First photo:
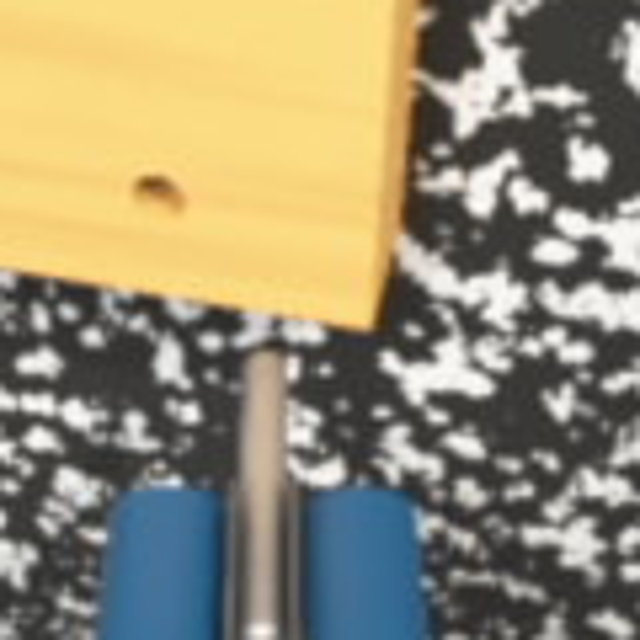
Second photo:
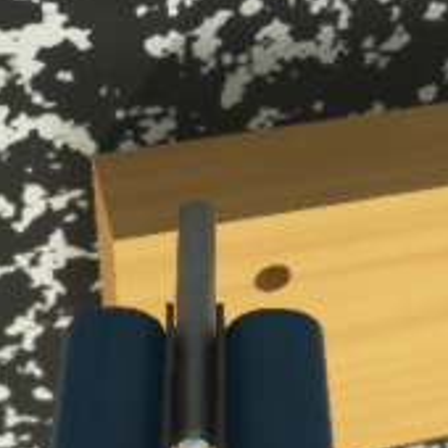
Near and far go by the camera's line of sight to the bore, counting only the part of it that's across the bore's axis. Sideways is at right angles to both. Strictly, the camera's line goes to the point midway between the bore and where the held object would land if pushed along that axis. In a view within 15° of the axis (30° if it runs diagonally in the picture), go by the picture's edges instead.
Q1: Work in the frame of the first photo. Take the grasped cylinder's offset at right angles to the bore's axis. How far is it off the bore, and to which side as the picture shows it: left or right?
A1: 17 mm to the right
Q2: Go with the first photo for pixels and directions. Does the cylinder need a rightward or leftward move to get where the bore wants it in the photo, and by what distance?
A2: Leftward, 17 mm
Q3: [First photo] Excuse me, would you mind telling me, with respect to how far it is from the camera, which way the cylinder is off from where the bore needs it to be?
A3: Too far from the camera
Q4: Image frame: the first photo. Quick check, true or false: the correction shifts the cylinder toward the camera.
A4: True
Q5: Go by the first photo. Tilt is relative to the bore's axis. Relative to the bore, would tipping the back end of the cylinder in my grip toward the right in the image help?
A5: No
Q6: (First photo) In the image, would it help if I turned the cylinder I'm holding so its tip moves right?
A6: Yes
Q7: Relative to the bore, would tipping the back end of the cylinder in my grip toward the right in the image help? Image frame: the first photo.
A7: No
